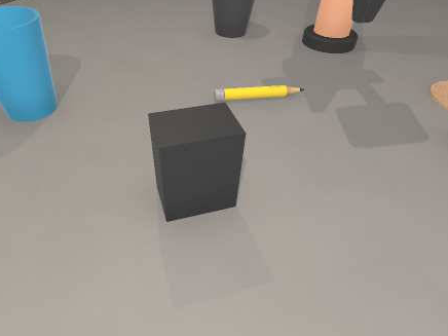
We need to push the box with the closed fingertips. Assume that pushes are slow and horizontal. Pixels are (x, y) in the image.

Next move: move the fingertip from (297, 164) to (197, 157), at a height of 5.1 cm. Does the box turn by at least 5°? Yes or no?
Yes
